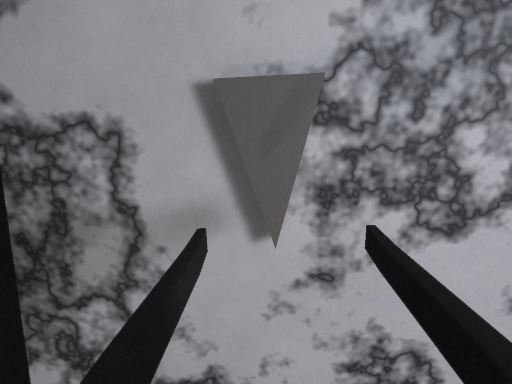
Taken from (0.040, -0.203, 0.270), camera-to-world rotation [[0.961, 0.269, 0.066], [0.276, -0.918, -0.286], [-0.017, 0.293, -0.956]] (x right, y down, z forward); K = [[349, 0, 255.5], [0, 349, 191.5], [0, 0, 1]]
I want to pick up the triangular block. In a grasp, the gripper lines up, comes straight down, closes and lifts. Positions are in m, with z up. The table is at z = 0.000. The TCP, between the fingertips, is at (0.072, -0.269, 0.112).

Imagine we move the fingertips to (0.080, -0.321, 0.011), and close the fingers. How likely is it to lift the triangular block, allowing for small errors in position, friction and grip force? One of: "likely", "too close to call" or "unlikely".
too close to call

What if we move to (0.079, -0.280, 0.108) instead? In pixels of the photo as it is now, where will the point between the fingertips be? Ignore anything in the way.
(292, 258)

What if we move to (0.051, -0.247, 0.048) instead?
(258, 158)
